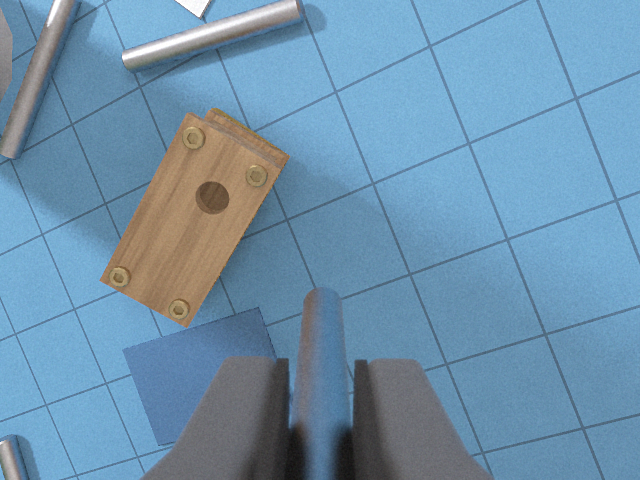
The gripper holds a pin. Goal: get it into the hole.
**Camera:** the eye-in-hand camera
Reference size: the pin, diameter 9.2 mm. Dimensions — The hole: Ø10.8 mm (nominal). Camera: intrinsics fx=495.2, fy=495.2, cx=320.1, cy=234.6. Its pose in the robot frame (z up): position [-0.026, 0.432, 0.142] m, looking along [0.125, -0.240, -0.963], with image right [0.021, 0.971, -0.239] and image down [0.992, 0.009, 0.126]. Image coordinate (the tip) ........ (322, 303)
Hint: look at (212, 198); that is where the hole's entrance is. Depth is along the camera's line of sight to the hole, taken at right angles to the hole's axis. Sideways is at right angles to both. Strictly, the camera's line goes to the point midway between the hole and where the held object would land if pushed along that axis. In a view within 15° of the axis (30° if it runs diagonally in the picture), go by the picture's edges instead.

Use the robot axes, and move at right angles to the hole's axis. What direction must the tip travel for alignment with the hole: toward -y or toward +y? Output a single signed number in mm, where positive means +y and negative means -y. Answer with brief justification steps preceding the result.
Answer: Move to the right ≈ -38.8 mm, along [0.44, 0.86, -0.27]
Move away from the viewer ≈ 0.3 mm, along [0.89, -0.46, -0.03]
y: -38.8 × 0.86 + 0.3 × -0.46 = -33.5 mm
Answer: -33.5
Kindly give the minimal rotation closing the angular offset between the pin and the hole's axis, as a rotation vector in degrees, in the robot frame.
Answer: [0, 0, 0]
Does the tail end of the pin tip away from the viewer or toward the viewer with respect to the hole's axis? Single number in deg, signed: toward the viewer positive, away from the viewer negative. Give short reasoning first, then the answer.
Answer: Tip at (322, 303)
50 mm back along its center line: (320, 448)
If it were straight, that would be at (320, 448)
The difference has a component of 0.0 px away from the viewer
At about 6.24 px/mm, that's 0.0 / 6.24 = 0.0 mm
Its tail end leans asin(0.0 / 50) = 0° that way
Answer: 0
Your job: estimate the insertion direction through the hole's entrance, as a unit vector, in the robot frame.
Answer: [-0.15, -0.22, -0.96]
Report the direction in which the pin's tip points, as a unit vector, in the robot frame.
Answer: [-0.15, -0.22, -0.96]
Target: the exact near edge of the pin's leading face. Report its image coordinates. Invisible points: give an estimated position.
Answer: (329, 290)
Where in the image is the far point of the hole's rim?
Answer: (206, 213)
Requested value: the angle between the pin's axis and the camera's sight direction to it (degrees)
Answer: 24 degrees
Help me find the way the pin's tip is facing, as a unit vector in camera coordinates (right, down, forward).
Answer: [0.01, -0.27, 0.96]
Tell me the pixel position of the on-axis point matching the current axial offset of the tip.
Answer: (168, 238)
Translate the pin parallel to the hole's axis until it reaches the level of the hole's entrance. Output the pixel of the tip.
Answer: (323, 246)
